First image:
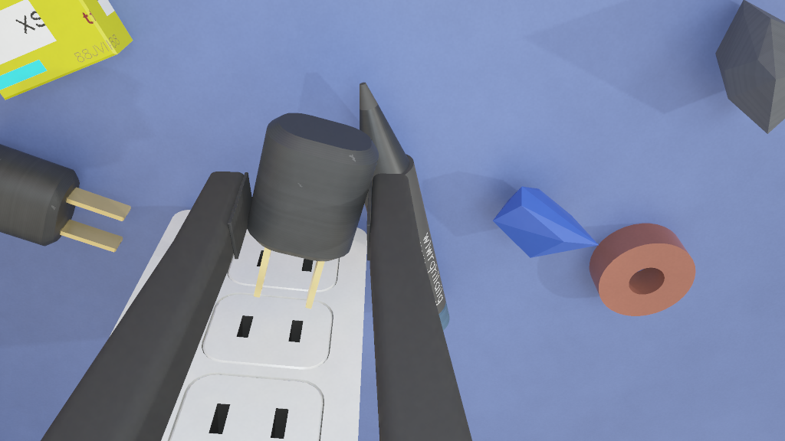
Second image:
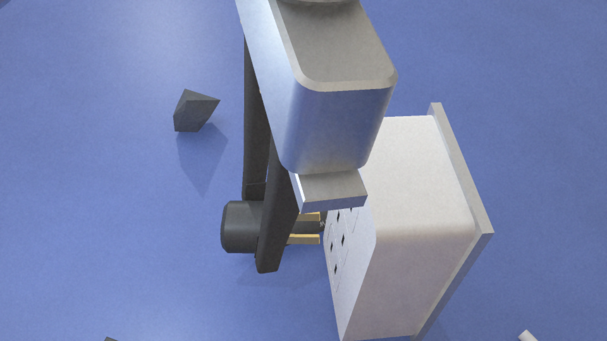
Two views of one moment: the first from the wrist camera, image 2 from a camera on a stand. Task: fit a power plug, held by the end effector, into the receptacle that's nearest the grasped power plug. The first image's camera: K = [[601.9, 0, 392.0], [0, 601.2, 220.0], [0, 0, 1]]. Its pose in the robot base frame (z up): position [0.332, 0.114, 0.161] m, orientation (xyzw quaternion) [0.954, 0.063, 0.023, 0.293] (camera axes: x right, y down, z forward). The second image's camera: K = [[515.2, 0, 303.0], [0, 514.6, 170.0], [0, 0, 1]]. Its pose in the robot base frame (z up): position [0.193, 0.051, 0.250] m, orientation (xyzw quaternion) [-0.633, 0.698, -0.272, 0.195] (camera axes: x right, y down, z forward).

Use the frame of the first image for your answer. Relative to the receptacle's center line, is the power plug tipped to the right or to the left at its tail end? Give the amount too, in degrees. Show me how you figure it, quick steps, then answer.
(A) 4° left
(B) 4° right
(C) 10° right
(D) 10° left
Tip at (284, 296)
30 mm back along its center line: (311, 190)
If it were straight, that would be at (288, 193)
The difference has a component of 22.7 px to the right
At about 4.55 px/mm, that's 22.7 / 4.55 = 5.0 mm
Its tail end leans asin(5.0 / 30) = 10° that way, so its tip points to the left
Answer: C
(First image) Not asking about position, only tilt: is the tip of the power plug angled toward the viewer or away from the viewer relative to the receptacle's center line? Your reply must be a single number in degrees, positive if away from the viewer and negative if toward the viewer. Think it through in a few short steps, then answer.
Tip at (284, 296)
30 mm back along its center line: (311, 190)
If it were straight, that would be at (288, 193)
The difference has a component of 5.8 px away from the viewer
At about 2.39 px/mm, that's 5.8 / 2.39 = 2.4 mm
Its tail end leans asin(2.4 / 30) = 5° that way, so its tip points toward the viewer
Answer: -5
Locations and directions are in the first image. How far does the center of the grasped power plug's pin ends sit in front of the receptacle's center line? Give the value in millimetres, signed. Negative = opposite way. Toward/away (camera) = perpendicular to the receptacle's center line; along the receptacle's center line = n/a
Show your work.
The first image: tip at (284, 296), receptacle at (270, 328)
The second image: tip at (319, 227), receptacle at (340, 228)
Let g be the gap along the axis, d the offset away from the first image's camera, and s the offset to the right in the first image
s ≈ 3.0 mm
In the first image it looks 7.9 mm out along the axis: 0.71 g + 0.71 d - 0.01 s = 7.9
In the second image it looks 9.5 mm out along the axis: 0.98 g + 0.15 d + 0.12 s = 9.5
Solving: g = 9.0 mm, d = 2.2 mm
Answer: -2.2
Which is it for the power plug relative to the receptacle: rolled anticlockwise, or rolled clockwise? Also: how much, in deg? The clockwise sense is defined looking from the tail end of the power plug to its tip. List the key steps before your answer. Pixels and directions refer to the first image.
Across its tip, its midline runs from (255, 289) to (312, 302)
Matched to the receptacle, that would run from (255, 289) to (312, 302)
So it's rolled about 0°
Answer: 0°
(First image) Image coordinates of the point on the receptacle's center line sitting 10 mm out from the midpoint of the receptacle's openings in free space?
(271, 299)
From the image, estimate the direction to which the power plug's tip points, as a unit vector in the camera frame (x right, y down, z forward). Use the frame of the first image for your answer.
[-0.28, 0.85, 0.45]
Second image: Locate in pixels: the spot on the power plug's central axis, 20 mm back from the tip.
(277, 227)
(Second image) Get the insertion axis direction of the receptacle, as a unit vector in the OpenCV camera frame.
[0.99, -0.05, 0.13]
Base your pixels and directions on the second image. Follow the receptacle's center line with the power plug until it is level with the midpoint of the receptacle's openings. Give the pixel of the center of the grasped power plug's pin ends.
(338, 226)
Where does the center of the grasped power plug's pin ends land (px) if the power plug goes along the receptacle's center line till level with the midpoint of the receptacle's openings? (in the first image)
(282, 322)
